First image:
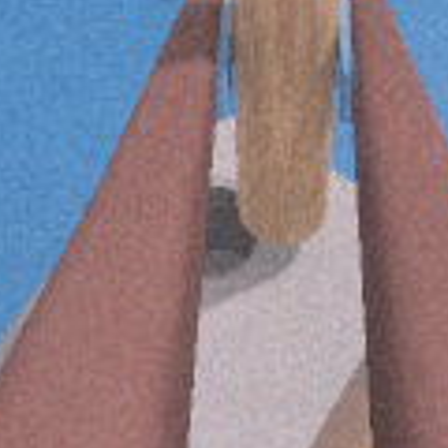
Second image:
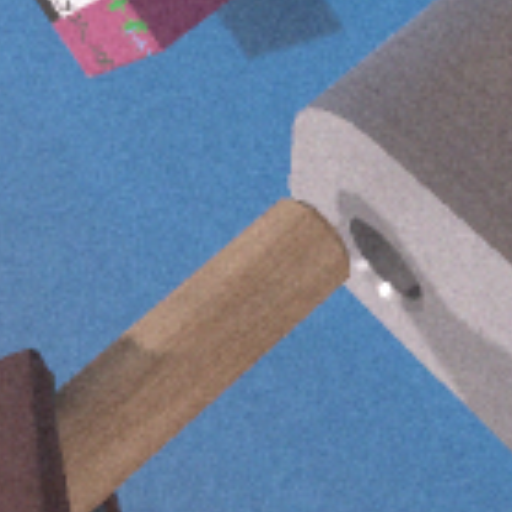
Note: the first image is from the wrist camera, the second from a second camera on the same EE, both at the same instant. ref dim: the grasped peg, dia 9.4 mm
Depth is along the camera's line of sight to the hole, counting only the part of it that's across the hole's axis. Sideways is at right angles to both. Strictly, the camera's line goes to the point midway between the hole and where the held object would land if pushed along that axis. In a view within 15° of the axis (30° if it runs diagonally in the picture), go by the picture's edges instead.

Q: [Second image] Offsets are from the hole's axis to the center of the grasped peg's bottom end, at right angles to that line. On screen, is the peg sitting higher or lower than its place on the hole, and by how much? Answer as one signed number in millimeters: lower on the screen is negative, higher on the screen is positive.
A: +6 mm
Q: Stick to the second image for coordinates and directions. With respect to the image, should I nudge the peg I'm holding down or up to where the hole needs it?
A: down
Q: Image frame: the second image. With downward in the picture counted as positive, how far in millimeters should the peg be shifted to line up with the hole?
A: +6 mm
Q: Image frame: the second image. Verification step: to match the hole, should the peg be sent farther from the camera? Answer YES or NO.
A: YES
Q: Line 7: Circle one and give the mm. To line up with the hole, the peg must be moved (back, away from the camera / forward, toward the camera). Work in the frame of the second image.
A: Back, away from the camera, 5 mm
